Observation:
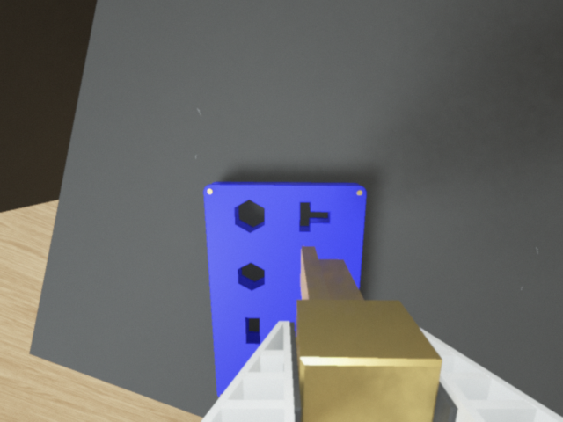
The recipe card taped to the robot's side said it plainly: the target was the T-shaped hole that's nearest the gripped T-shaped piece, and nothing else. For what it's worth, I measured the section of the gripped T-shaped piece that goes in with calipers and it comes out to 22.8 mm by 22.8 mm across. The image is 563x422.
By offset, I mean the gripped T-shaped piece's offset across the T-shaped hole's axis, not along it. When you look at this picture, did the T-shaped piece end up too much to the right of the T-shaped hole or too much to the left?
left

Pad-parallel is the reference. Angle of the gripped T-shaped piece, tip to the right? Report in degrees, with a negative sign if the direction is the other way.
1

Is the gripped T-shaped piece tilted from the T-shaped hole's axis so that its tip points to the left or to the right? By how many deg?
left, 2 degrees

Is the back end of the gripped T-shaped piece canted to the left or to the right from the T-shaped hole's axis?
right

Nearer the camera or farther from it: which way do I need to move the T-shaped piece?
Nearer the camera.

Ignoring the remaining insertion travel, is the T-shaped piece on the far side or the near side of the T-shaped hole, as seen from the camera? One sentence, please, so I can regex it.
It is on the far side.
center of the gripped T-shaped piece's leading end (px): [321, 266]
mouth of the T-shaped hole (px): [315, 217]
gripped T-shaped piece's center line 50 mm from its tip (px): [339, 325]
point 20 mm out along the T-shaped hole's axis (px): [316, 224]
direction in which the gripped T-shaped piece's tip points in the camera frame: [0.02, -0.23, 0.97]
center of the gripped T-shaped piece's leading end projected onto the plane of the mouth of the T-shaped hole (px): [313, 228]
